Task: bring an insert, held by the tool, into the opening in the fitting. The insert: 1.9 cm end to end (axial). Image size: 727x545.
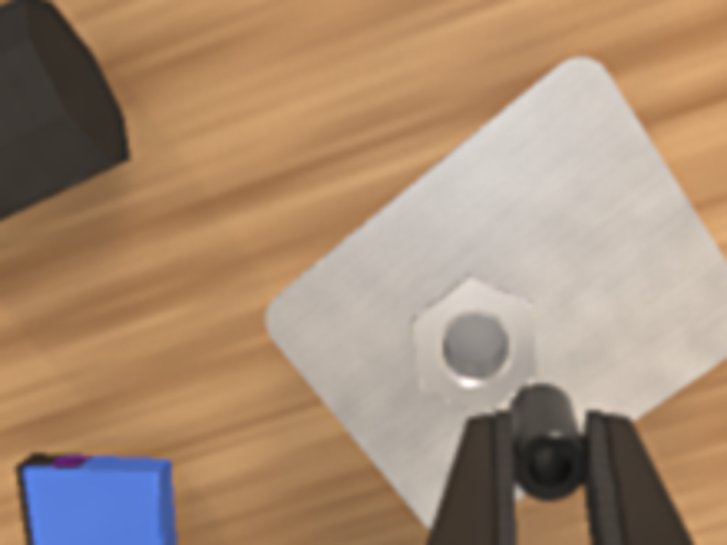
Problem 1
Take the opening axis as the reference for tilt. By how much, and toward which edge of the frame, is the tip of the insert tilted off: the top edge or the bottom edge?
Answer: 5° toward the top edge
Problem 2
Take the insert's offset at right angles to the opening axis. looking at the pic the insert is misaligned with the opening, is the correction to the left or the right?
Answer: to the left
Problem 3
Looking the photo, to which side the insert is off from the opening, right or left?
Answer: Right
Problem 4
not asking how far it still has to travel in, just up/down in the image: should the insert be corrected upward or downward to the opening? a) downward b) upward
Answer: b
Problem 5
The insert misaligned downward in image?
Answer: Yes
